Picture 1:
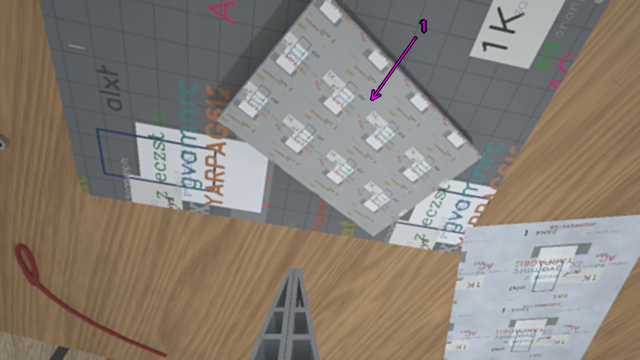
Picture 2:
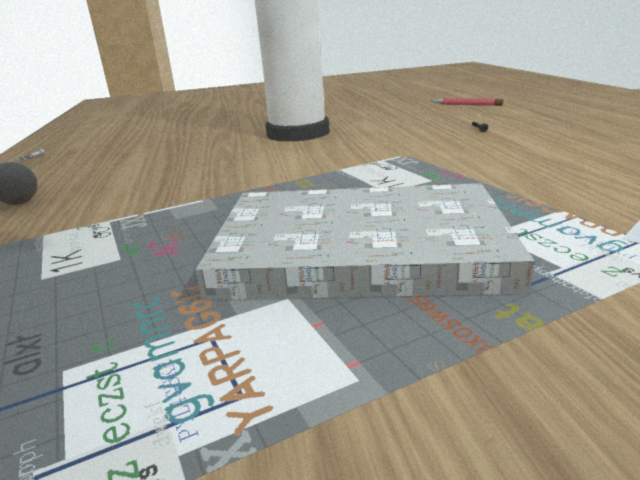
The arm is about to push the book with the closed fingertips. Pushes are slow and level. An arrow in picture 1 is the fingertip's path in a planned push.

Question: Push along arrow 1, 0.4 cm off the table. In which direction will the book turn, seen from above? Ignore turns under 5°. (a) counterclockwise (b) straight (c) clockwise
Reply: b

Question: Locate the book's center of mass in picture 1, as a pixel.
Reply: [352, 133]
